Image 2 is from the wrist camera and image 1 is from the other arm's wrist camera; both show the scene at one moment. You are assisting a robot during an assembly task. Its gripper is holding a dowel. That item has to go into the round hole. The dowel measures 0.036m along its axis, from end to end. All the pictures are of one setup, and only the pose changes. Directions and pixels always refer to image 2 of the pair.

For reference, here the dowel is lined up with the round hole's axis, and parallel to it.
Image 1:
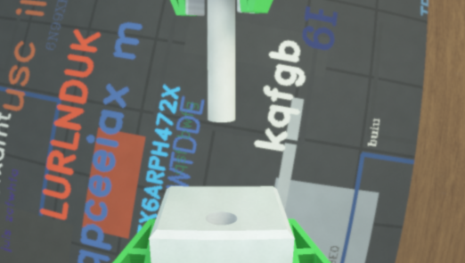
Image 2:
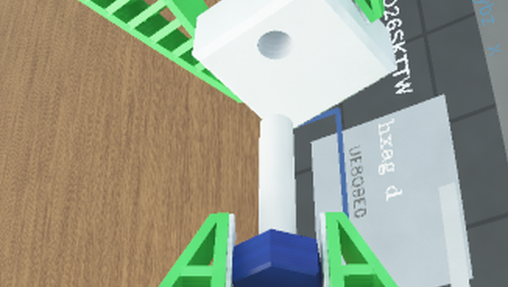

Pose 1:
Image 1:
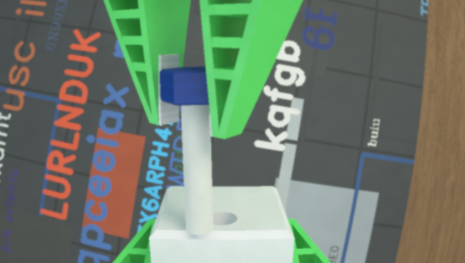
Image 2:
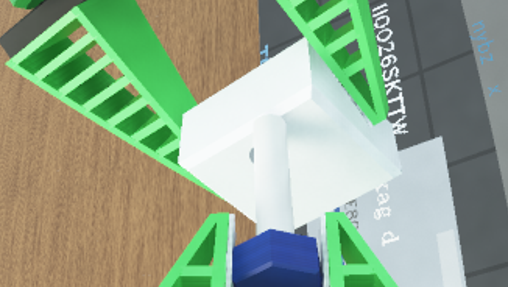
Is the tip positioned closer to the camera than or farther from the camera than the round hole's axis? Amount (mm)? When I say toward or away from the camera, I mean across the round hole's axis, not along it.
Closer, 8.0 mm
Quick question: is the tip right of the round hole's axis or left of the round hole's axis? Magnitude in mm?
Right, 0.2 mm
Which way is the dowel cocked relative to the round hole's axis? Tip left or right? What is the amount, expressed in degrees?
Left, 1.2°
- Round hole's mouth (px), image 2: [269, 155]
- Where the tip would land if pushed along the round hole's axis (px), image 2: [269, 125]
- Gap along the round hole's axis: 0.2 mm

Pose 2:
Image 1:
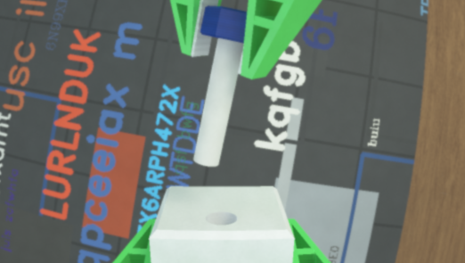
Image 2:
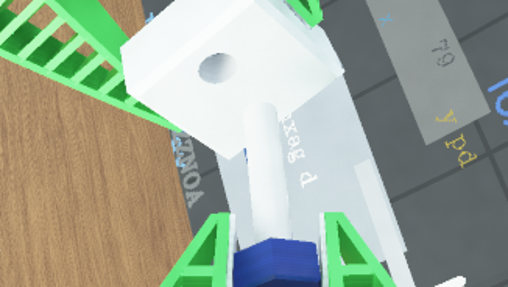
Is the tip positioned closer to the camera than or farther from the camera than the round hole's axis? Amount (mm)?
Farther, 1.5 mm
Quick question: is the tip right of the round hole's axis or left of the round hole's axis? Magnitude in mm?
Right, 4.9 mm
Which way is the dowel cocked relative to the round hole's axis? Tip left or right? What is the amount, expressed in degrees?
Right, 10.5°
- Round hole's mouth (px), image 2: [217, 68]
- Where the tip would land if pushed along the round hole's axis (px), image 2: [243, 66]
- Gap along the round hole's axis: 13.4 mm
